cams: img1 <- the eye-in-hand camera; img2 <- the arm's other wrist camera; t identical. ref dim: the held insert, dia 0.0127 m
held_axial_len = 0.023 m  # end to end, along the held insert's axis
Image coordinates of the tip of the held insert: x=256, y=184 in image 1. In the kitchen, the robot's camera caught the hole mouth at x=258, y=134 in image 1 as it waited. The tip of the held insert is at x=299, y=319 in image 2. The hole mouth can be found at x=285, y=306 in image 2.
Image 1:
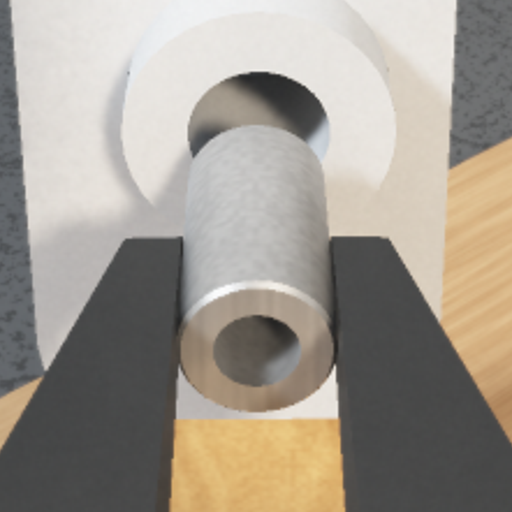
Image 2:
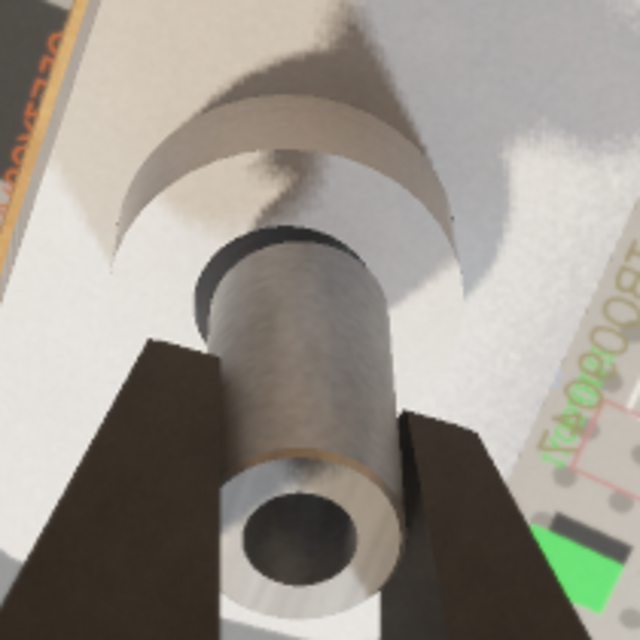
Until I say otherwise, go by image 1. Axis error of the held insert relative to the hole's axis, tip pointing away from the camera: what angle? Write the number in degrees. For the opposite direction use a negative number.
0
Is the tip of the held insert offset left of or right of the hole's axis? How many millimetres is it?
0.3 mm left
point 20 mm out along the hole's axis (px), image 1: x=259, y=265
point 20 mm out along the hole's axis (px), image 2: x=283, y=485
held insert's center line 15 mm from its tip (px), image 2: x=299, y=456
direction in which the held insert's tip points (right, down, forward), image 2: [-0.01, -0.36, 0.93]
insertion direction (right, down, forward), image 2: [-0.01, -0.36, 0.93]
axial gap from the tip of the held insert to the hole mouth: 4.8 mm
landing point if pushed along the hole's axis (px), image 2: x=299, y=281
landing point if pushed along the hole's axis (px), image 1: x=256, y=155
